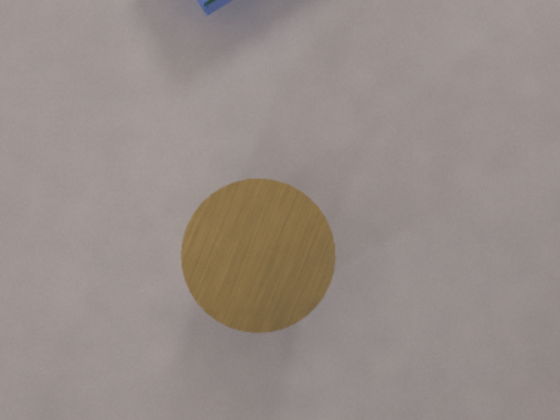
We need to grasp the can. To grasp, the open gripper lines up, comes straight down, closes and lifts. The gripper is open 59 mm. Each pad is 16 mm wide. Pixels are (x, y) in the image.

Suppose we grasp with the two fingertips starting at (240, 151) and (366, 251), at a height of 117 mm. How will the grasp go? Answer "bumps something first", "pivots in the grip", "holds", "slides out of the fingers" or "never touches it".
slides out of the fingers
